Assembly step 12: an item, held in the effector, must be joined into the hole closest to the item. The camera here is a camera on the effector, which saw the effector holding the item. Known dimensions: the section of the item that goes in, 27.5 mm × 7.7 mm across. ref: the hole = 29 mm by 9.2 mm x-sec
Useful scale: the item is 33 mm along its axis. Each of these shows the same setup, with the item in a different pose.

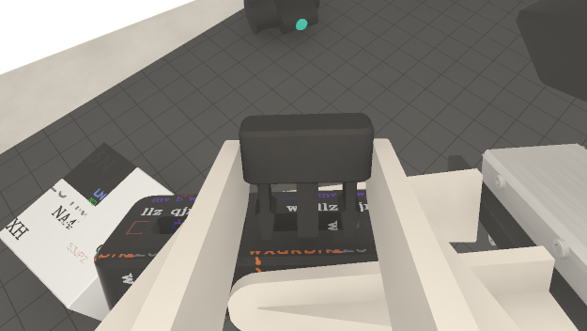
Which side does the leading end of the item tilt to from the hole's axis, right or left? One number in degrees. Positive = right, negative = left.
-2
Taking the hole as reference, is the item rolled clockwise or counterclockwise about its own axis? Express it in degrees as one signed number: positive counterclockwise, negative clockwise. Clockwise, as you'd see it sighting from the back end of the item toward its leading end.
2
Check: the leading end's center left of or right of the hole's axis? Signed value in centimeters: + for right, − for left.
-0.1
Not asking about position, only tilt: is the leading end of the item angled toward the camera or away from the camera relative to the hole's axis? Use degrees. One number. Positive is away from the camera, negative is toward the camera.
5
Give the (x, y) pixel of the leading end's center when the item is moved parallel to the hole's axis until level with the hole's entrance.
(308, 242)

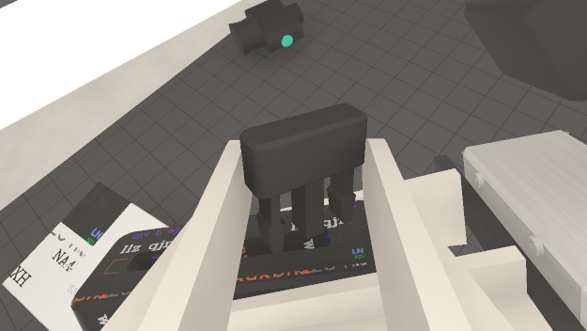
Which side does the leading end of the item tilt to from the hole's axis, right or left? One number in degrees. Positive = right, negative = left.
-8
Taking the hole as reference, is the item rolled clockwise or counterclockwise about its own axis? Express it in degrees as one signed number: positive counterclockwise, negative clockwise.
32
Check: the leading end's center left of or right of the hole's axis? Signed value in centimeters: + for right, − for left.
0.8
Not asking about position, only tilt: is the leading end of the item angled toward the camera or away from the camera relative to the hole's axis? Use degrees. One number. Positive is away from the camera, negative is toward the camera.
8
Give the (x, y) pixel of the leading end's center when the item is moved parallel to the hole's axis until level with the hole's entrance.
(312, 252)
